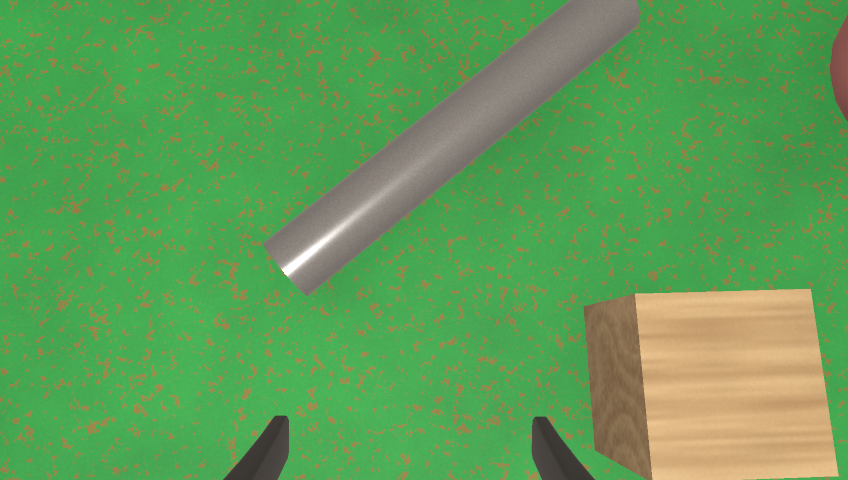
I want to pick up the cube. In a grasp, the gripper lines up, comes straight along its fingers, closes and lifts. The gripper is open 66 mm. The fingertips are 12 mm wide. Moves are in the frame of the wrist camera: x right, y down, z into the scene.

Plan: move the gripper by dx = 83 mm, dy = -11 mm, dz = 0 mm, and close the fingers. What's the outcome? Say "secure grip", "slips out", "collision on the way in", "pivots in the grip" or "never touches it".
secure grip
